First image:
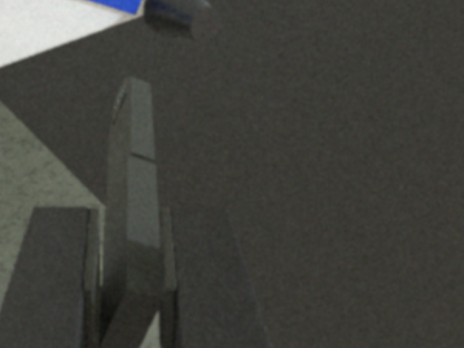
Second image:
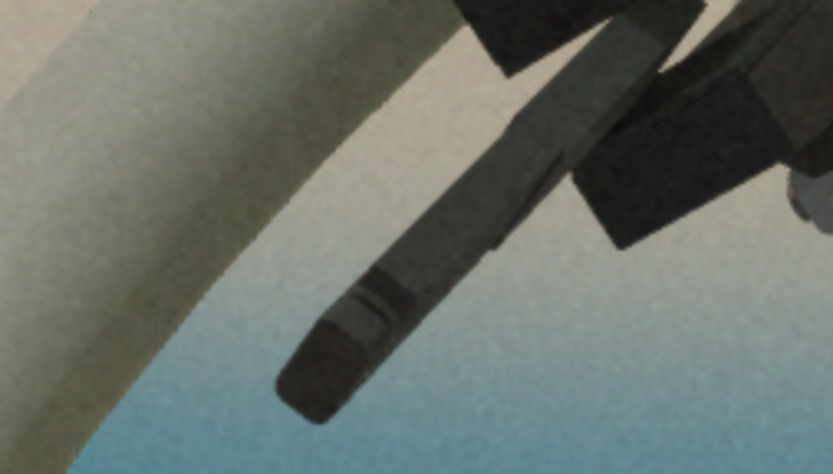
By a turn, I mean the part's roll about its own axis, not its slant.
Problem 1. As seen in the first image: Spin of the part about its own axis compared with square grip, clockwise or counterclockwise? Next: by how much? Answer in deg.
Clockwise, 21°
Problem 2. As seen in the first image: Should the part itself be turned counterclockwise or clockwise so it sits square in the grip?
Counterclockwise
